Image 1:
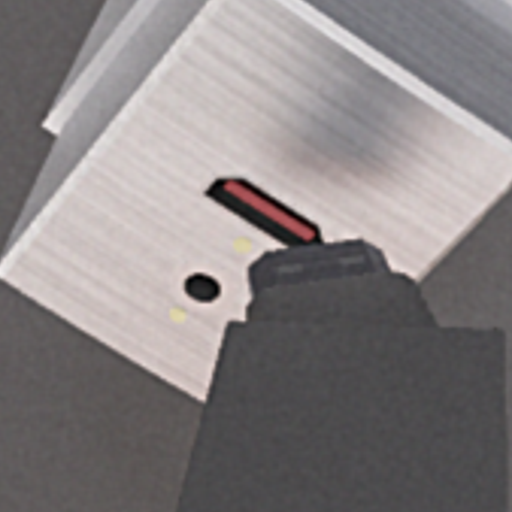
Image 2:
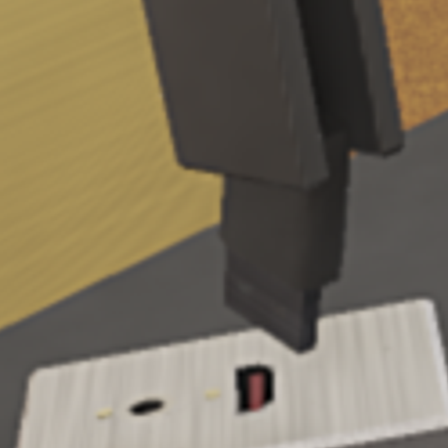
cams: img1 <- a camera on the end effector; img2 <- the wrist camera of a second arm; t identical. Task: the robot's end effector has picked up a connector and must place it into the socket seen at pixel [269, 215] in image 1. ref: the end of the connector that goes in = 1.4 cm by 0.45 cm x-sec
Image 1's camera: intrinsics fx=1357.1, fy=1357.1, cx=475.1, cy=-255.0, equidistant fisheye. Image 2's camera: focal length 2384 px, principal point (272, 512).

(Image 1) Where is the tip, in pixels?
(314, 261)
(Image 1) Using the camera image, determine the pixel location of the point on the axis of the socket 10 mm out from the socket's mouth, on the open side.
(257, 271)
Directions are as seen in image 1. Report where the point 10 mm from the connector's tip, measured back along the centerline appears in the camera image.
(334, 314)
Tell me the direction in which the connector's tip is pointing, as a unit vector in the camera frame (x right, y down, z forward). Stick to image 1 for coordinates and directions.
[-0.29, -0.17, 0.94]
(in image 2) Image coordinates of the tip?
(274, 325)
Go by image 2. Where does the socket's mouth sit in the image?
(255, 387)
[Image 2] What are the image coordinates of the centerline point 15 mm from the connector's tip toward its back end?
(282, 212)
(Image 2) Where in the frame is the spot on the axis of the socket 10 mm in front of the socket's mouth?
(238, 312)
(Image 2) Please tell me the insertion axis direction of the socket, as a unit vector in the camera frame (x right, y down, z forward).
[0.19, 0.88, 0.44]
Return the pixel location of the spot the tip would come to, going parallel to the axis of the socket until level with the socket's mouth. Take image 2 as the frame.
(289, 395)
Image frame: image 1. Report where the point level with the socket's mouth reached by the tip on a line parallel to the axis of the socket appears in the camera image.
(321, 210)
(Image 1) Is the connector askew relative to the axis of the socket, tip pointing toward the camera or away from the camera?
away
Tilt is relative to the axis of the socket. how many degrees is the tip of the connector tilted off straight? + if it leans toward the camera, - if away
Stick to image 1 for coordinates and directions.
-9°
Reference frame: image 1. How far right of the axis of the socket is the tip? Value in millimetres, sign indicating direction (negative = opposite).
+5.5
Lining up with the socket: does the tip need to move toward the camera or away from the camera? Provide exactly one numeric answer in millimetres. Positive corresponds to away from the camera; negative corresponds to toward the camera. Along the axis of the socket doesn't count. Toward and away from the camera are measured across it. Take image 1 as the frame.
+1.9
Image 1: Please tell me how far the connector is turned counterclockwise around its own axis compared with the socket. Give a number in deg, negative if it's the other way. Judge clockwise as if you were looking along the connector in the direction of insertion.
+38
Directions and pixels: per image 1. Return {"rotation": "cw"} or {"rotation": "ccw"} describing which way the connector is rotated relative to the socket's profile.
{"rotation": "ccw"}
